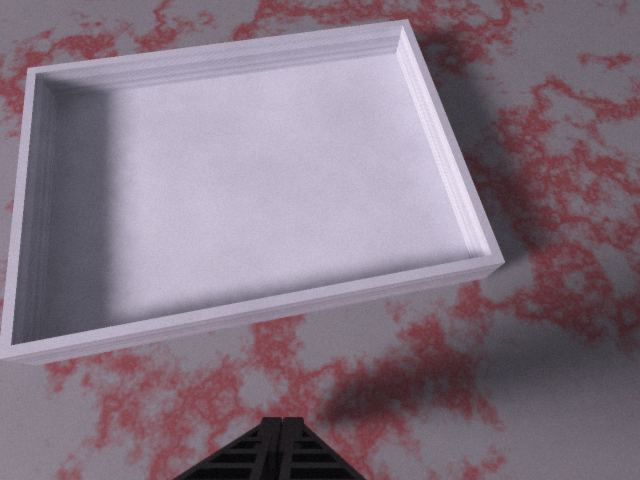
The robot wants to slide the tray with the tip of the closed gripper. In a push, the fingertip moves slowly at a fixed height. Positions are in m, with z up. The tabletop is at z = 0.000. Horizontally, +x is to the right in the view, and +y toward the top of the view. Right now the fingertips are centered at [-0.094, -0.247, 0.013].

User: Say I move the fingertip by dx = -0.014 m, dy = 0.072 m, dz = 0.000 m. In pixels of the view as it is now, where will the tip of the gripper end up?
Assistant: [255, 242]

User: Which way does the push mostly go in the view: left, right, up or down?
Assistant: up

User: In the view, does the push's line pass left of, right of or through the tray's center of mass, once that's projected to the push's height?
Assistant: Through it

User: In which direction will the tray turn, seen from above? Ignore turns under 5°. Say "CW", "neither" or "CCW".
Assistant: neither

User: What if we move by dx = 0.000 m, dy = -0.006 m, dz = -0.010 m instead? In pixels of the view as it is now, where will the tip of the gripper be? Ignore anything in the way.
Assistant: [283, 453]

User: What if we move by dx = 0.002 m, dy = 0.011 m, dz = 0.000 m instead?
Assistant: [289, 401]

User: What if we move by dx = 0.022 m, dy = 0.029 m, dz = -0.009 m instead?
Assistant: [342, 352]
